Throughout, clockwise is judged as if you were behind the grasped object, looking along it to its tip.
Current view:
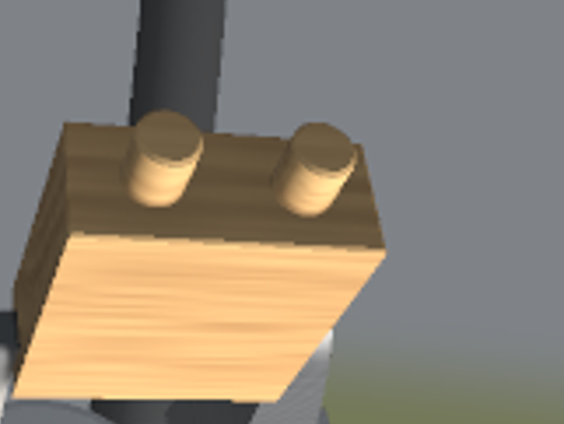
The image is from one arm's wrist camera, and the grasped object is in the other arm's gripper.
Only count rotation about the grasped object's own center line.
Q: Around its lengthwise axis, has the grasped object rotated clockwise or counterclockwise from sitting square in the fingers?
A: Counterclockwise
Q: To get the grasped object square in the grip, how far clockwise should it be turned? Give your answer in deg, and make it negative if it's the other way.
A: 6
